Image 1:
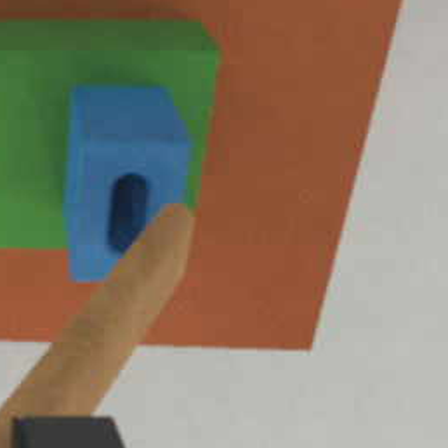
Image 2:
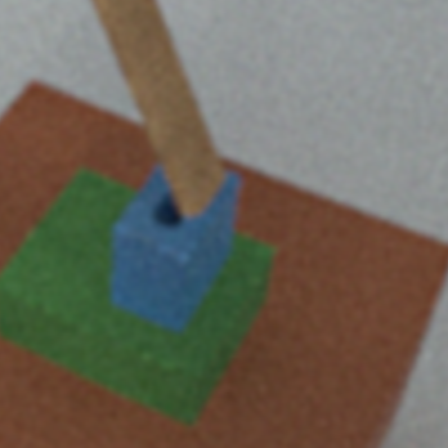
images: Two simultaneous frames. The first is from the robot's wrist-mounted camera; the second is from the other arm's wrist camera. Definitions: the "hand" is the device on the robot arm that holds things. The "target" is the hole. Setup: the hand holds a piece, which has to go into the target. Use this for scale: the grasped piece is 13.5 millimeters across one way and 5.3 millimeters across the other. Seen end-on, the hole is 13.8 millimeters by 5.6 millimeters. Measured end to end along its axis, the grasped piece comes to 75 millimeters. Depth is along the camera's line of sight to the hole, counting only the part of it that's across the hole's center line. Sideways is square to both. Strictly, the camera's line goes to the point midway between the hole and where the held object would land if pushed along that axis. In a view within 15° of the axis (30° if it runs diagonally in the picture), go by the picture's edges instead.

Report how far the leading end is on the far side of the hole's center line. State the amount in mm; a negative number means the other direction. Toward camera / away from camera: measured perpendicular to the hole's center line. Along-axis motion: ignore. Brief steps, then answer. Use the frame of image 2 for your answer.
Image 2: leading end at (203, 193), hole at (178, 200)
Image 1: leading end at (171, 244), hole at (128, 215)
Let g be the gap along the axis, d the offset away from image 2's camera, and s the offset to the right in image 2
s ≈ 4.8 mm
In image 2 it looks 1.8 mm out along the axis: 0.63 g + 0.78 d - 0.01 s = 1.8
In image 1 it looks 5.7 mm out along the axis: 0.44 g - 0.89 d - 0.07 s = 5.7
Solving: g = 7.0 mm, d = -3.3 mm
=> -3.3

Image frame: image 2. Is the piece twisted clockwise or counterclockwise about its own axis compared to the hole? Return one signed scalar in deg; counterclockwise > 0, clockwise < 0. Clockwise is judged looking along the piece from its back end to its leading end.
-2

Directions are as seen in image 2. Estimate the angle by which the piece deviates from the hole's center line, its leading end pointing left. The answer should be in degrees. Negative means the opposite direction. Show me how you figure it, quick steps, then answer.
Leading end at (203, 193)
30 mm back along its center line: (153, 71)
If it were straight, that would be at (214, 87)
The difference has a component of 62.3 px left
At about 5.53 px/mm, that's 62.3 / 5.53 = 11.3 mm
Its back end leans asin(11.3 / 30) = 22° that way, so its leading end points right
=> -22

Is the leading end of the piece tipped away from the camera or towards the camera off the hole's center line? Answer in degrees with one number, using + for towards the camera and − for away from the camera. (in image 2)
+11

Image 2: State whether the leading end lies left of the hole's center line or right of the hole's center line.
right

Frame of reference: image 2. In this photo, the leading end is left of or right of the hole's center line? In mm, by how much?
4.8 mm right

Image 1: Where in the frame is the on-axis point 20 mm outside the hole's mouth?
(143, 279)

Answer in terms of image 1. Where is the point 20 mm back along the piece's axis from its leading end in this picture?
(128, 303)

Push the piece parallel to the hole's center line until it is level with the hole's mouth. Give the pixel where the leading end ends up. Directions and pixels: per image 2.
(201, 215)

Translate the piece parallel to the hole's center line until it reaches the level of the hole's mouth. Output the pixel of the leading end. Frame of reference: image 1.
(164, 223)
